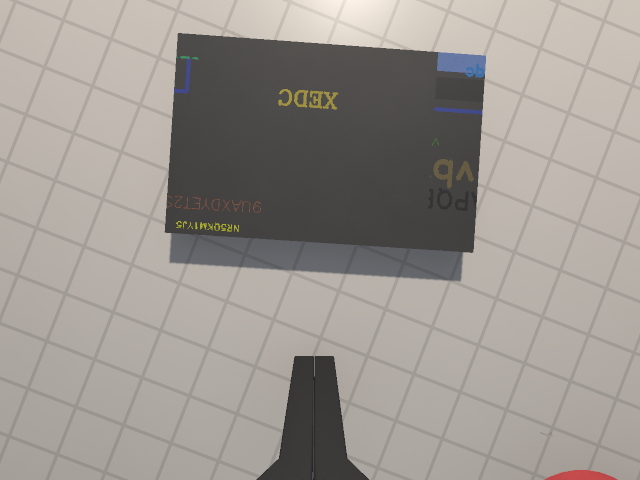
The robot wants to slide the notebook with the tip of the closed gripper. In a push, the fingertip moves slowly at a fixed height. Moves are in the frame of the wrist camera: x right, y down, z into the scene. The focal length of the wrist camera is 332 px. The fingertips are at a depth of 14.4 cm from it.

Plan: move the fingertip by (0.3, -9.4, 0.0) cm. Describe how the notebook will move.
It slides along with almost no turn.

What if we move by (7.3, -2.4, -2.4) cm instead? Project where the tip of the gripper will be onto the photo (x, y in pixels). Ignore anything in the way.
(514, 338)
